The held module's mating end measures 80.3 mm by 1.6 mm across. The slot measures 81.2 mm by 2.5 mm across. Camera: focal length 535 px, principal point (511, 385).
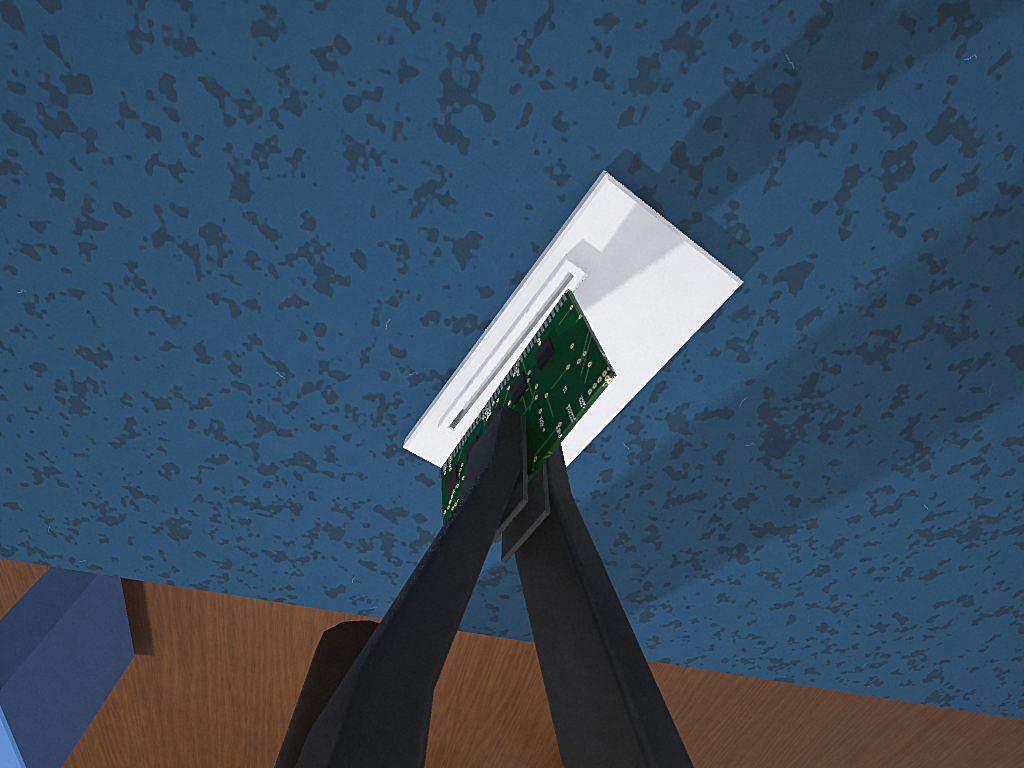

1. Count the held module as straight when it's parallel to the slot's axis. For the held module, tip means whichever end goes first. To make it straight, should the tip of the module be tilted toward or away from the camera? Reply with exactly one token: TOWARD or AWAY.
AWAY

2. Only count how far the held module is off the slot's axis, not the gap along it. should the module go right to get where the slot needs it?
yes

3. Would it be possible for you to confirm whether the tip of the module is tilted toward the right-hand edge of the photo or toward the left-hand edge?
It is tilted toward the left-hand edge.

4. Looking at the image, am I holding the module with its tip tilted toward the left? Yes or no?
Yes

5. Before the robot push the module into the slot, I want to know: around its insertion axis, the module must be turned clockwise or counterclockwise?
Clockwise

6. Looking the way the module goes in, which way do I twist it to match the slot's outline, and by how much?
Clockwise, 3°

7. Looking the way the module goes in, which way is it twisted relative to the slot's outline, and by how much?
Counterclockwise, 3°

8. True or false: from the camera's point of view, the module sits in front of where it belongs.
True

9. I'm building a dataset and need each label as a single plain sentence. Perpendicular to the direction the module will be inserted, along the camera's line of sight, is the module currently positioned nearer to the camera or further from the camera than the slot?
It is positioned nearer to the camera.

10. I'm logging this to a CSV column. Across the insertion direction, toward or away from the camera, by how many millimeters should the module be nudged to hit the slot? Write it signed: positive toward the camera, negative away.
-4.5
